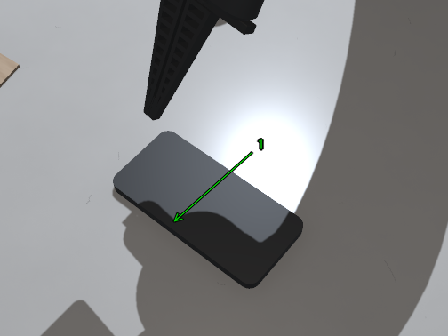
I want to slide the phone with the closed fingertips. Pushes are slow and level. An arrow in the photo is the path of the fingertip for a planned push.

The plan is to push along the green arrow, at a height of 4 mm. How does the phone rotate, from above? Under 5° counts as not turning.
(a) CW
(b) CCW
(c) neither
b
